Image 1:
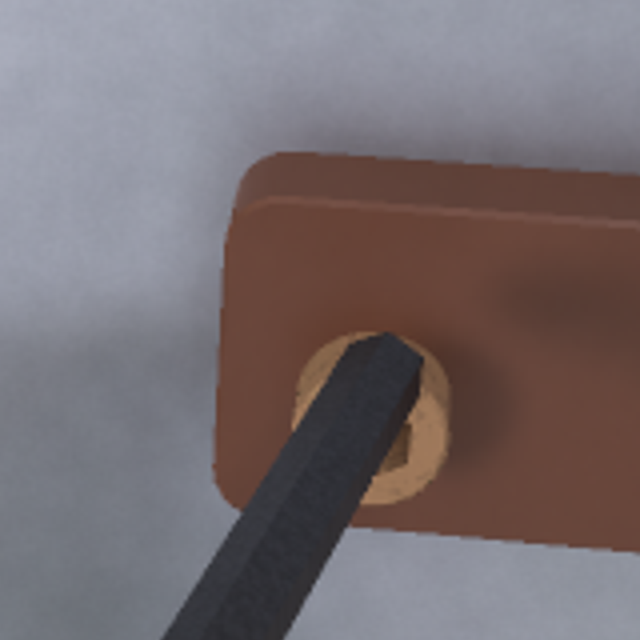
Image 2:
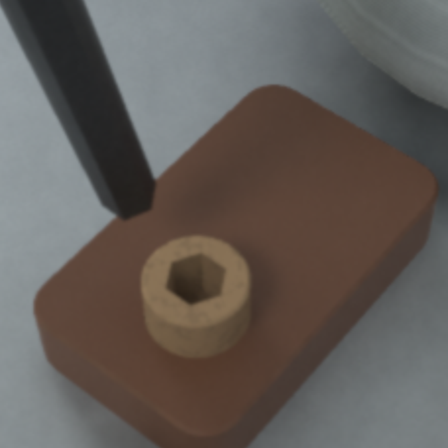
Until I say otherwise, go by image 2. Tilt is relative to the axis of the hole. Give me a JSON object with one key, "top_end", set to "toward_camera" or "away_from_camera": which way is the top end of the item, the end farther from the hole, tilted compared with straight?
{"top_end": "toward_camera"}
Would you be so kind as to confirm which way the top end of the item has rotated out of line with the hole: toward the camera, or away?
Toward
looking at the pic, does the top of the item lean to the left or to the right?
left
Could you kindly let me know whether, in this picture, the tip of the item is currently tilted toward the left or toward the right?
The tip is tilted toward the right.
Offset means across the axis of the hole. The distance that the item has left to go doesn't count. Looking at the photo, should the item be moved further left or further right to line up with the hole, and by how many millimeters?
Further right, 8 mm
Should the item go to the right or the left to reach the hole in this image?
The right
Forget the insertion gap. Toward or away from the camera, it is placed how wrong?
Too far away from the camera
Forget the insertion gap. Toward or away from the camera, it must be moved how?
Toward the camera
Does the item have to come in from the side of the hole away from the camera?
Yes
